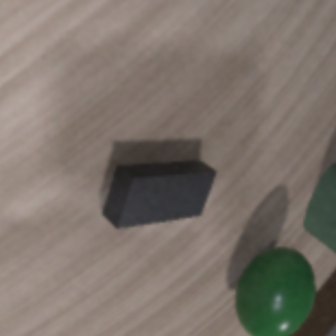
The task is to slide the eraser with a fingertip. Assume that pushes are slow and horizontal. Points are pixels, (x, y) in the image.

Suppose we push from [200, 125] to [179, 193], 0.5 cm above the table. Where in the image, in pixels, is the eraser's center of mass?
[162, 192]

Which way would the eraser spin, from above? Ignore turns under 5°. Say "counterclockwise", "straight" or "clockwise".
clockwise
